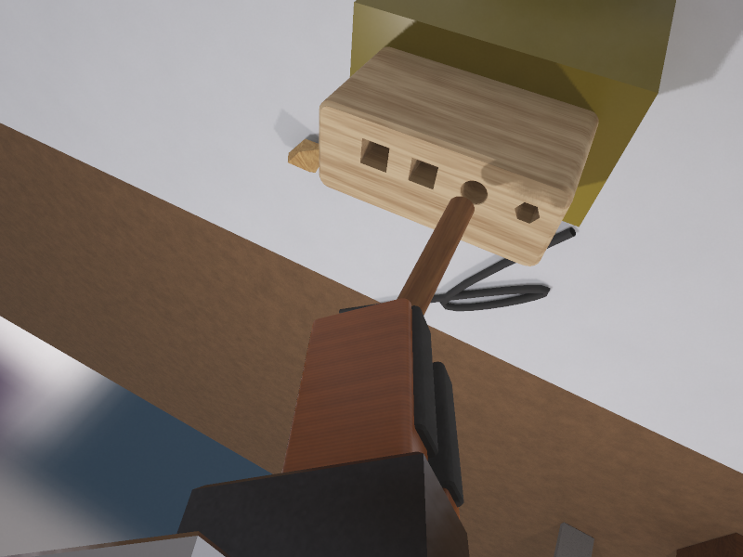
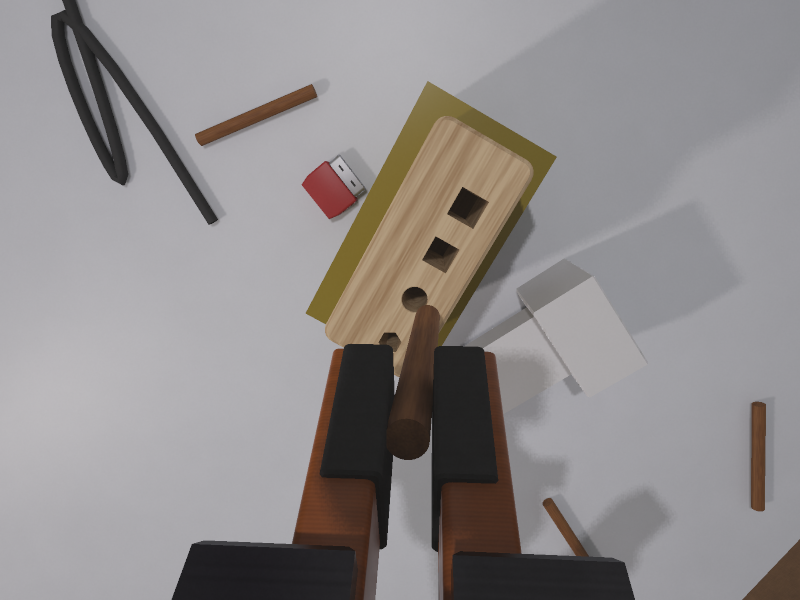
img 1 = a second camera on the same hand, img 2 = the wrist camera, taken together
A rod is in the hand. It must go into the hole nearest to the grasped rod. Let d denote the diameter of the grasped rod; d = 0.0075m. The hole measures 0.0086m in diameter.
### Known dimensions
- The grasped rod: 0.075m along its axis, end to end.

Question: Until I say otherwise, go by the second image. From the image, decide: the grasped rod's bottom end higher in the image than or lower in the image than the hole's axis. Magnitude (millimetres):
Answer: Lower, 2.1 mm

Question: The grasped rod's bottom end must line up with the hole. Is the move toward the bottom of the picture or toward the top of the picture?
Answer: Up

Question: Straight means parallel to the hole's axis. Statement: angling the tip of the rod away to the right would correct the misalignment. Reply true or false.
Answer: false

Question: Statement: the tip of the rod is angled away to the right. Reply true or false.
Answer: true
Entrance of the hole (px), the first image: (473, 192)
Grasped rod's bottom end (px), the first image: (461, 207)
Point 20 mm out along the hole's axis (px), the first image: (451, 232)
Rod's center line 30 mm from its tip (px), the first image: (423, 281)
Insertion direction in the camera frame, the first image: [0.44, -0.67, 0.60]
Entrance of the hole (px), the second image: (414, 299)
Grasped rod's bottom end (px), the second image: (427, 316)
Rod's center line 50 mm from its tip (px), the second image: (416, 380)
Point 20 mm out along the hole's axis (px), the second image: (413, 315)
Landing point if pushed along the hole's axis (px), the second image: (427, 305)
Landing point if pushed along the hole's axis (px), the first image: (476, 180)
